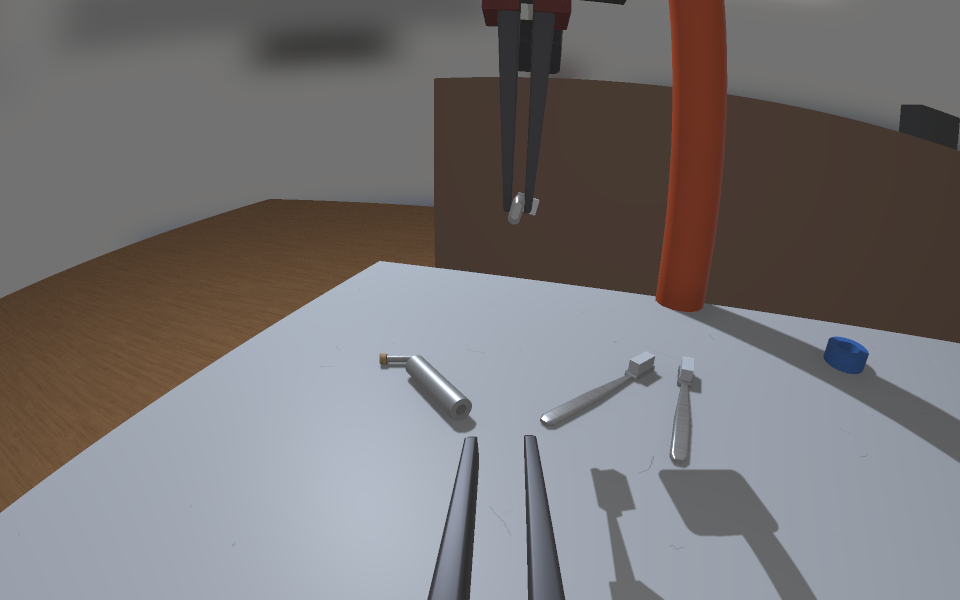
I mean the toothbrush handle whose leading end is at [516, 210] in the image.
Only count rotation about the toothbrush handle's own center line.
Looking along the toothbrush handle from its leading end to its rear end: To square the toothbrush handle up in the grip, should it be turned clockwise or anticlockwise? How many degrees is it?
anticlockwise, 13.3°

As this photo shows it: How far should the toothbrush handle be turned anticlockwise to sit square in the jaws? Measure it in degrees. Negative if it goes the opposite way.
13.3

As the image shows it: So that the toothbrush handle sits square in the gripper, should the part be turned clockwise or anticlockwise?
anticlockwise

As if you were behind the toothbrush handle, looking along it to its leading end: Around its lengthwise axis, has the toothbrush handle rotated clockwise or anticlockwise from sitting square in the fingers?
anticlockwise

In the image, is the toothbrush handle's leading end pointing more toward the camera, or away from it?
toward
